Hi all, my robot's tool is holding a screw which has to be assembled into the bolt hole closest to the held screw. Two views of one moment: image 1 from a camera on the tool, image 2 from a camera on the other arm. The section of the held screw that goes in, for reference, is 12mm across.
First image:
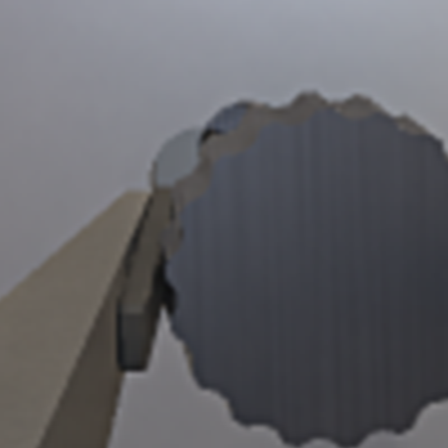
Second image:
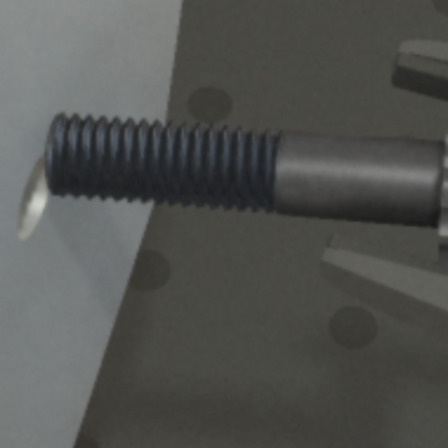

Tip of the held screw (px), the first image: (247,150)
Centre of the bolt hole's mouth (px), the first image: (204,180)
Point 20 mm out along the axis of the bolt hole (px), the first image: (191,235)
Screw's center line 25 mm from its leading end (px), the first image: (276,191)
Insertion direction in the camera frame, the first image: [-0.01, -0.14, 0.99]
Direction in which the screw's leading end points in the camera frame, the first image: [-0.17, -0.02, 0.98]
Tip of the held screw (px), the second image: (55,154)
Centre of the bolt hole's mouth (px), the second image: (35,196)
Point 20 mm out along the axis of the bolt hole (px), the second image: (170,237)
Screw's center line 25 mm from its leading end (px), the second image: (233,168)
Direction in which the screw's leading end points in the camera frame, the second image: [-0.97, -0.08, 0.22]
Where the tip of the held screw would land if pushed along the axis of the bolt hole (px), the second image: (46,151)
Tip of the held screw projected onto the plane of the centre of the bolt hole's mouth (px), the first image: (248,147)
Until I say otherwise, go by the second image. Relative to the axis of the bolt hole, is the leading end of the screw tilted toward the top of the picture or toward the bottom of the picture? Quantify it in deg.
12° down
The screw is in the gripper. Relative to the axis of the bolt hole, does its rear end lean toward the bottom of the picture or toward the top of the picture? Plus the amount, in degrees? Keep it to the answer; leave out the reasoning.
12° up
